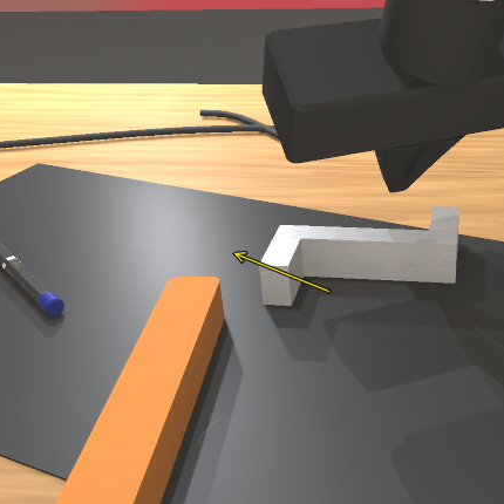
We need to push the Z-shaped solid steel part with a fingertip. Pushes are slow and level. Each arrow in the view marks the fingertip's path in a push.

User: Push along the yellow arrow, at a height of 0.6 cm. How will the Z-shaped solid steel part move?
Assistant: It slides, and turns clockwise by about 35° (seen from above).

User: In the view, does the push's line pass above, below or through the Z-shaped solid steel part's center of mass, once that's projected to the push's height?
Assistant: Below it

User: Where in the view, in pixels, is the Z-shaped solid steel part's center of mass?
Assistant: (366, 253)

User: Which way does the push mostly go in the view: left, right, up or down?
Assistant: left
